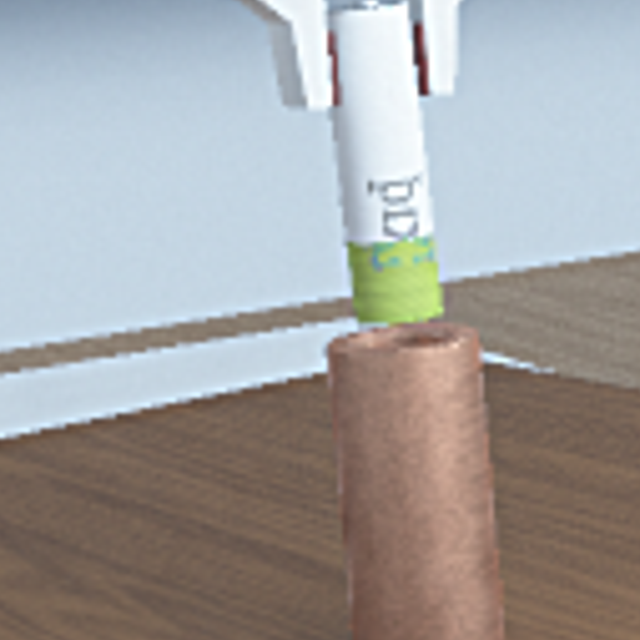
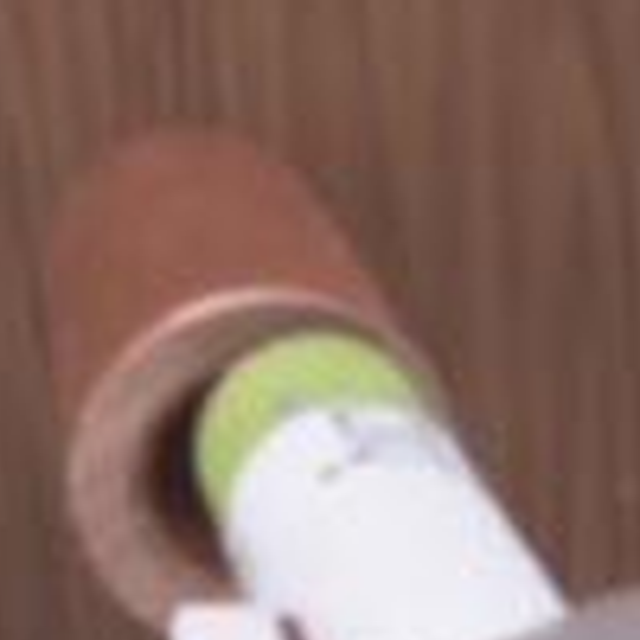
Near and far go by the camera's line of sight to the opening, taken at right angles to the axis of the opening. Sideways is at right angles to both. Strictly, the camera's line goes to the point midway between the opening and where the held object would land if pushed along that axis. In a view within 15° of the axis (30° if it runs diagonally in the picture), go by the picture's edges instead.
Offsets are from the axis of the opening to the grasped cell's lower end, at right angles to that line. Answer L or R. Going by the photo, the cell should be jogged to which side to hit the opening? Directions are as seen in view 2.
L
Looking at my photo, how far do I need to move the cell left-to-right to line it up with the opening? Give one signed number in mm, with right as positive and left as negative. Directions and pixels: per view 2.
-4 mm
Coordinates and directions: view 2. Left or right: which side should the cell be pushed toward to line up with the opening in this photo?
left
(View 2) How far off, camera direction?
4 mm too close to the camera.
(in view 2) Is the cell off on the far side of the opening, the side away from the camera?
No
